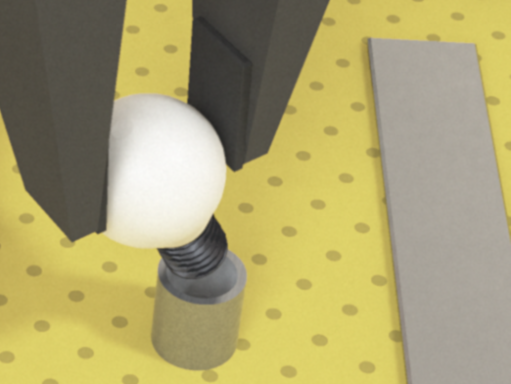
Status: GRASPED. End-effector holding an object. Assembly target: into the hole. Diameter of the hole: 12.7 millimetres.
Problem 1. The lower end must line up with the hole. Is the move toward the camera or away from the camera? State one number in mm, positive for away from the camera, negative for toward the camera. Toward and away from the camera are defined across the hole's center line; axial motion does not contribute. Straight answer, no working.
-1

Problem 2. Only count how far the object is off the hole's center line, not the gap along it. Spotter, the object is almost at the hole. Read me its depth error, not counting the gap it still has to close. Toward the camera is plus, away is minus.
-1 mm

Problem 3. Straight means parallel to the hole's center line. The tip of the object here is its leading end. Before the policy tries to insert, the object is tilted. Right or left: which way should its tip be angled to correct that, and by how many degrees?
Left, 20.9 degrees

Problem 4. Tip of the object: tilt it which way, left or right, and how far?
20.9° to the left

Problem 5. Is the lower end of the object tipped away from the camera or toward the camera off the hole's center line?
Away

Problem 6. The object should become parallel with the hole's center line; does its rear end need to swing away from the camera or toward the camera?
Away

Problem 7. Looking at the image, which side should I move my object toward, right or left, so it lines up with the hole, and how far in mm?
Right, 1 mm

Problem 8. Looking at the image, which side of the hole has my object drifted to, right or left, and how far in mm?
Left, 1 mm
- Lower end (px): (197, 251)
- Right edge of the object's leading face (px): (228, 249)
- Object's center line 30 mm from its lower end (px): (142, 161)
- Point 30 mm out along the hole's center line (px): (217, 145)
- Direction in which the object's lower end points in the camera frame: [0.38, 0.51, 0.77]
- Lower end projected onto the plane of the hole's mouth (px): (195, 266)
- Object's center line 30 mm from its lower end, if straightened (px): (212, 122)
